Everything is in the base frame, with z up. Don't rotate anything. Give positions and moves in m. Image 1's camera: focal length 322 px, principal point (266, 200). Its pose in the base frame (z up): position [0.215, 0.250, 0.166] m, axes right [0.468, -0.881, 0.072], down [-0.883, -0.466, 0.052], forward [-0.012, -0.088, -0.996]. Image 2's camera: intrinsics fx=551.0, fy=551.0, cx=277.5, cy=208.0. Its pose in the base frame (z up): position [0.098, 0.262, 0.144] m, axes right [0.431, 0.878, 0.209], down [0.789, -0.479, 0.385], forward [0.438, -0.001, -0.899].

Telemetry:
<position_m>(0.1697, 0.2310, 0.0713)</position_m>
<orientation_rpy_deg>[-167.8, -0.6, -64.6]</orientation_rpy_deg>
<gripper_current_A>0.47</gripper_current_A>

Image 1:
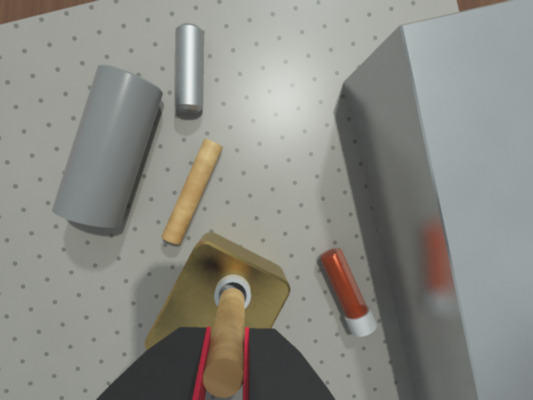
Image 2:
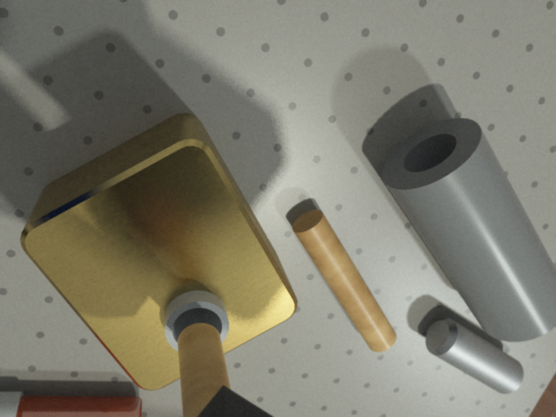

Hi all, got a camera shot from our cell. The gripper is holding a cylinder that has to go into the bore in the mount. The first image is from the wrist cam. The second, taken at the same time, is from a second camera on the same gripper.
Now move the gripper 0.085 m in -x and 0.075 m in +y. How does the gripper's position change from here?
(-0.0850, 0.0750, 0.0000)
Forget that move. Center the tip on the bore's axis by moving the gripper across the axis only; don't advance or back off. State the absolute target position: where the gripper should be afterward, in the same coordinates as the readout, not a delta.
(0.1697, 0.2310, 0.0713)
